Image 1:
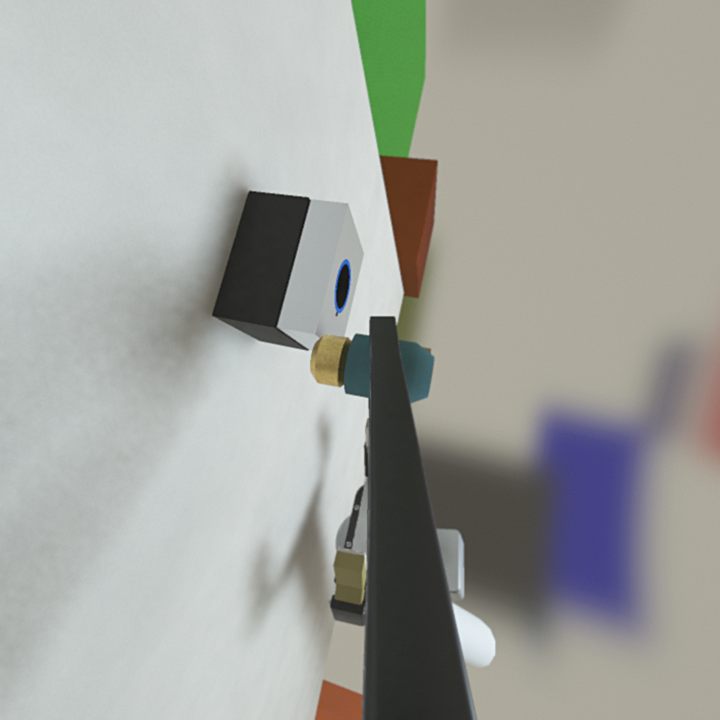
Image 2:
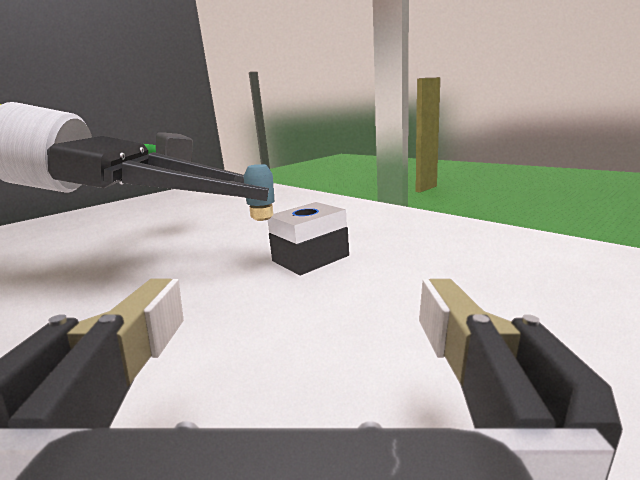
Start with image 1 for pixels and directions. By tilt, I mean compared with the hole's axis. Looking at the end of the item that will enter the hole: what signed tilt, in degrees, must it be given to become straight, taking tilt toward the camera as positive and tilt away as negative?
-2°

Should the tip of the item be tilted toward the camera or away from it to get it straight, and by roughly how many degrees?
Away from the camera, 2°

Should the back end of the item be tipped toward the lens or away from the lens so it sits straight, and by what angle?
Toward the lens, 2°

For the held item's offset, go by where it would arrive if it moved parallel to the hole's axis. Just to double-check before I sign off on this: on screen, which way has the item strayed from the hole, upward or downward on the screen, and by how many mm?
Downward, 29.7 mm

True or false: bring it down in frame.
False

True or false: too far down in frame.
True

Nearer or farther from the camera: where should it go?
farther

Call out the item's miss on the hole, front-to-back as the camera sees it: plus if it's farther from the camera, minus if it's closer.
-21.9 mm
